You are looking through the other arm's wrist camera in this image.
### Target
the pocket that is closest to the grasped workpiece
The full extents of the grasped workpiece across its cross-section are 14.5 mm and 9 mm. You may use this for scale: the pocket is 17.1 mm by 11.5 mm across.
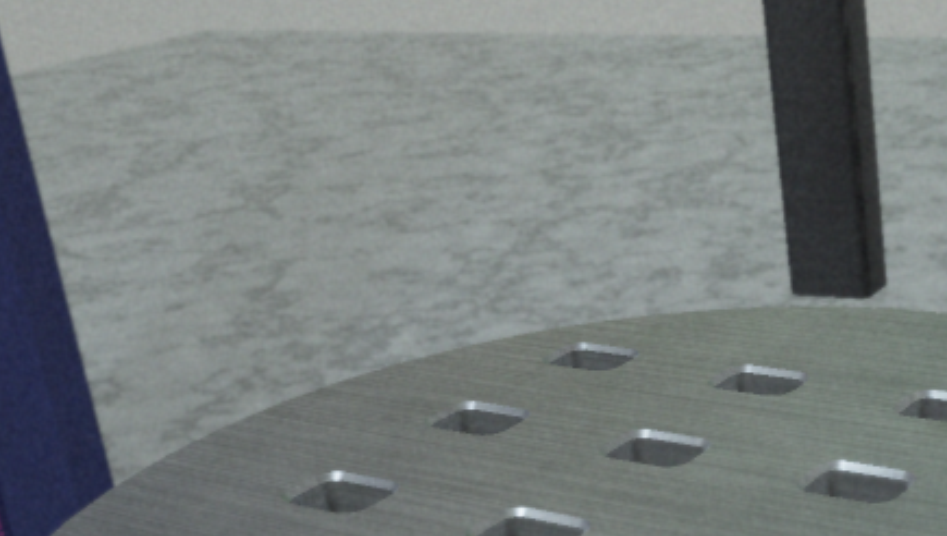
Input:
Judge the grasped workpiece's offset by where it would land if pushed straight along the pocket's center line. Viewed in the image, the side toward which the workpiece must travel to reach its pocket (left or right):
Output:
Right
